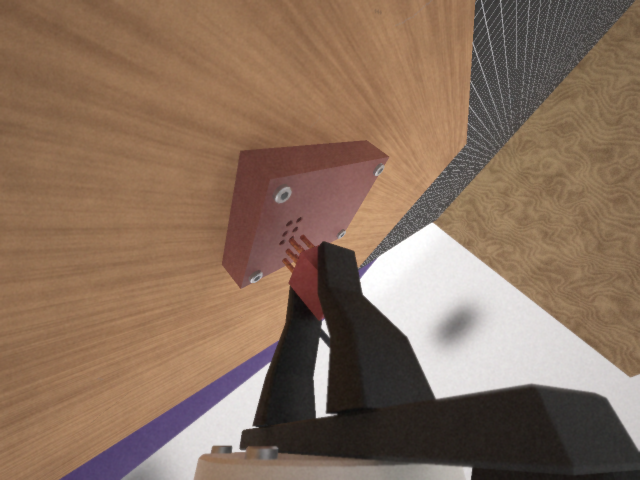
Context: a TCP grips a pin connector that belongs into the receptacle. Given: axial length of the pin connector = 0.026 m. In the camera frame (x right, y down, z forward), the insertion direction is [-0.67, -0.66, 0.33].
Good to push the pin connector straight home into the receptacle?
Not yet. Tilt the pin connector's back end 5 deg away from the viewer, pivoting on its tip. Shift the pin connector 3.7 mm to the right and 1.4 mm away from the viewer. Then slide it straight in.
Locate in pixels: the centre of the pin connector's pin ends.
(292, 248)
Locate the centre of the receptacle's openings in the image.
(290, 231)
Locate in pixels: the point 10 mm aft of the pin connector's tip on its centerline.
(309, 267)
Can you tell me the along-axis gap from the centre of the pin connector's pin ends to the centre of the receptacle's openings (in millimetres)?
6.2 mm
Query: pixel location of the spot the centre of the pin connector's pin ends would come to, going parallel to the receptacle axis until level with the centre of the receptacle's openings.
(282, 237)
